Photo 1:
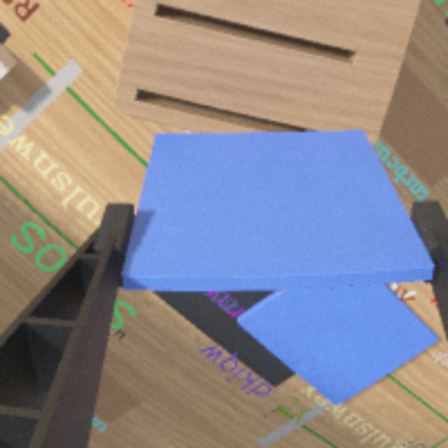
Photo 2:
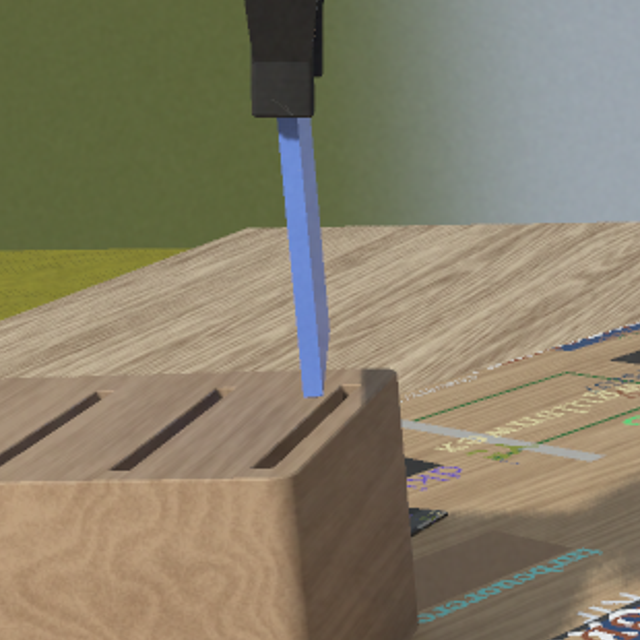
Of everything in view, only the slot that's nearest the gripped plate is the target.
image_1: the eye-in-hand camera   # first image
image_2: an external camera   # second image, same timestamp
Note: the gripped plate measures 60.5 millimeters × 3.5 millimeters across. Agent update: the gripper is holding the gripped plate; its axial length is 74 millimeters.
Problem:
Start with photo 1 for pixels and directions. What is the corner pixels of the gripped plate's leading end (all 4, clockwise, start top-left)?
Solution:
(155,132), (363,129), (362,140), (156,143)

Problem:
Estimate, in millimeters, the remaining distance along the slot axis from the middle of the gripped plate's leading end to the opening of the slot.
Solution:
10 mm

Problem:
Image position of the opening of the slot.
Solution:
(234,118)

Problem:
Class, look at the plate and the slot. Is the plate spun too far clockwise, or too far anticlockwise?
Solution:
anticlockwise

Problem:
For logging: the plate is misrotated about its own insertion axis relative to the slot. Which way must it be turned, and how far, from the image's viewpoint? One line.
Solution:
clockwise 14 degrees

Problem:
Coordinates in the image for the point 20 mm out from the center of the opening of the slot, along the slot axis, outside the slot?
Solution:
(235,144)

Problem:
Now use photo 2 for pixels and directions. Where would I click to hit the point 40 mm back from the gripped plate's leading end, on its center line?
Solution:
(298,155)

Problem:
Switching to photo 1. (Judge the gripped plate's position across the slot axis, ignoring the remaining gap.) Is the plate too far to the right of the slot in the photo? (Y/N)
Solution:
Y

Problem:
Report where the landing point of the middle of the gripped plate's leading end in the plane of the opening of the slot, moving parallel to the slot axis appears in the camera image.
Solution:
(258,125)

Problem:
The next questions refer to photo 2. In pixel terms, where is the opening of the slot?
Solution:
(309,423)

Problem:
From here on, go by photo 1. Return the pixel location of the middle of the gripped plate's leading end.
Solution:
(260,137)

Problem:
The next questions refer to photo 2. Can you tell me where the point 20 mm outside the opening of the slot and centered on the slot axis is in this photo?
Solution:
(299,320)

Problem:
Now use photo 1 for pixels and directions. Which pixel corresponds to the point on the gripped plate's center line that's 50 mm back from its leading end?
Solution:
(272,222)

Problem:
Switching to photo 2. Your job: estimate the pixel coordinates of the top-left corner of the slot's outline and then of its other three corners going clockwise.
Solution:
(251,467), (341,384), (359,384), (272,467)

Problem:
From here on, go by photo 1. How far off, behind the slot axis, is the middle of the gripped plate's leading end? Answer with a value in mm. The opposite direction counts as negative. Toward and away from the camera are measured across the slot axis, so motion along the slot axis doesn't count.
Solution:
3

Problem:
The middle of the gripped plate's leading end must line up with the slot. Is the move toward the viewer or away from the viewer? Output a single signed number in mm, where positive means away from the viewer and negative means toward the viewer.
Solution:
-3

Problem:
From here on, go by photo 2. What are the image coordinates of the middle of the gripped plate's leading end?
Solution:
(317,362)

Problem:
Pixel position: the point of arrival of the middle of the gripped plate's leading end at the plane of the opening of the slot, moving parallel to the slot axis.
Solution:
(322,412)

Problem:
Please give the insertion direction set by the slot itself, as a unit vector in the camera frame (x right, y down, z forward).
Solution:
[0.08, 0.97, 0.24]

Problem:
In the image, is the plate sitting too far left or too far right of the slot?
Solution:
Right

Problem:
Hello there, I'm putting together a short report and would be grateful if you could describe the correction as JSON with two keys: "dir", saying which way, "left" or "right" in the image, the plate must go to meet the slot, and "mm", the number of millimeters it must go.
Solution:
{"dir": "left", "mm": 3}
